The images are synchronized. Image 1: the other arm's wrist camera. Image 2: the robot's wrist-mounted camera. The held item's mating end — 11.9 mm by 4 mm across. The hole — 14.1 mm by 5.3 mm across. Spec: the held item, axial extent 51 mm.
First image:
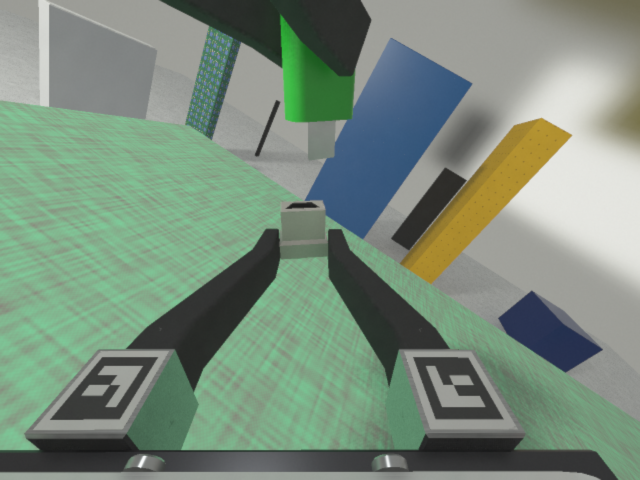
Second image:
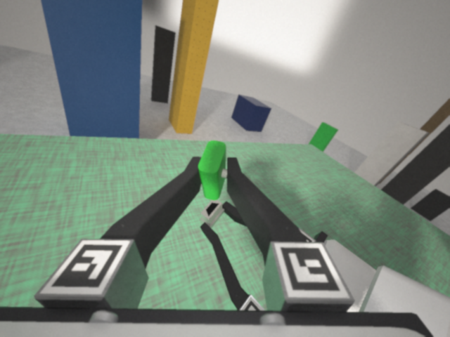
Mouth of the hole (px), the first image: (302, 205)
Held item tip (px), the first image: (319, 157)
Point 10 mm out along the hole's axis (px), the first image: (301, 183)
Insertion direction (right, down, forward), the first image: [-0.01, 0.84, 0.54]
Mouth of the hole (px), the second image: (211, 208)
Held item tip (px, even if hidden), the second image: (215, 192)
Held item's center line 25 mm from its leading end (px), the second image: (214, 177)
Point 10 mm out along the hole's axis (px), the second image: (210, 203)
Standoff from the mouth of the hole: 0.0206 m
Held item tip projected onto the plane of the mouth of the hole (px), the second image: (216, 202)
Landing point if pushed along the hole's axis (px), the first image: (318, 204)
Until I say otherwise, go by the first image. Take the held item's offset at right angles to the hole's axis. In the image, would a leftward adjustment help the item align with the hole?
Yes
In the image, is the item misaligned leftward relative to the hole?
No
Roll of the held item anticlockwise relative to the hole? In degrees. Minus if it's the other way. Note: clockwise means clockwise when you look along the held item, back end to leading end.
22.8
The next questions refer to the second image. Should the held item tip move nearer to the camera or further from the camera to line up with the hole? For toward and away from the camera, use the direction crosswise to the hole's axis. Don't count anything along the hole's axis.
Nearer
